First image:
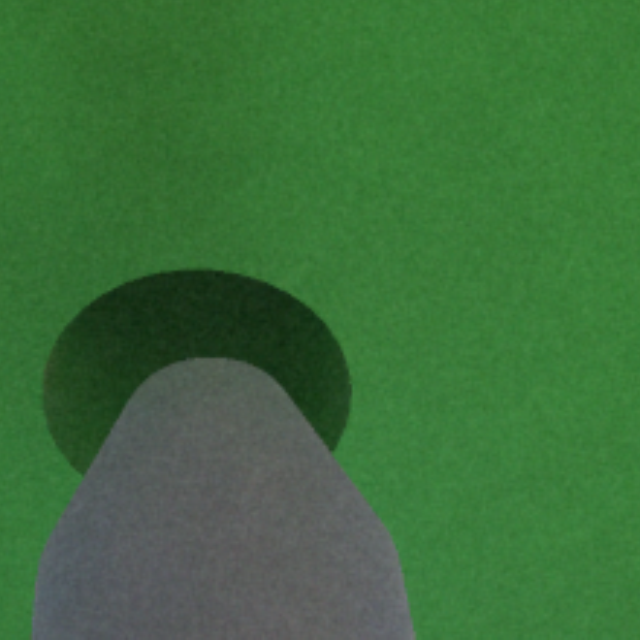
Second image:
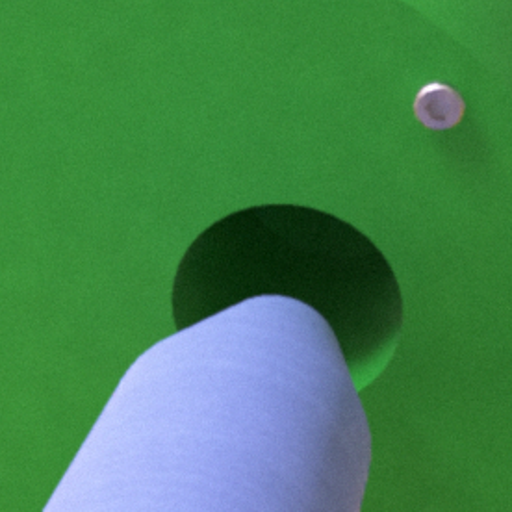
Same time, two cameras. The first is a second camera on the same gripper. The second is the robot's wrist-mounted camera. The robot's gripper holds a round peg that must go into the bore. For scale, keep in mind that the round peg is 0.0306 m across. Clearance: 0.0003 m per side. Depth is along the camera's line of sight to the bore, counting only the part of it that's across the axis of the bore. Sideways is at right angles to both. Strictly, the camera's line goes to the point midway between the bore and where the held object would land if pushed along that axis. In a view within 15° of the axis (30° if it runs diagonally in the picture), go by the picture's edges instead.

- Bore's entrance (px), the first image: (196, 397)
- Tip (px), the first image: (209, 425)
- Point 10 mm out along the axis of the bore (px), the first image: (198, 474)
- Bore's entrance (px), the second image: (287, 309)
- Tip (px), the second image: (276, 352)
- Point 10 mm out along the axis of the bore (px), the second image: (271, 352)
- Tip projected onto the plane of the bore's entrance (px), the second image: (285, 325)
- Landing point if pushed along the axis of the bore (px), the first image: (207, 379)
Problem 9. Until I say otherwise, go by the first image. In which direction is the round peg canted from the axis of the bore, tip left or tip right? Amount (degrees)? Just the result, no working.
0.8° left
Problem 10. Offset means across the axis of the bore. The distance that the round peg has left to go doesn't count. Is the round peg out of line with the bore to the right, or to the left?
right
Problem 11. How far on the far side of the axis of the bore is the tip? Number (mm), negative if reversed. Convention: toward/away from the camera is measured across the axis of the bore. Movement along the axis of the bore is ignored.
-2.2
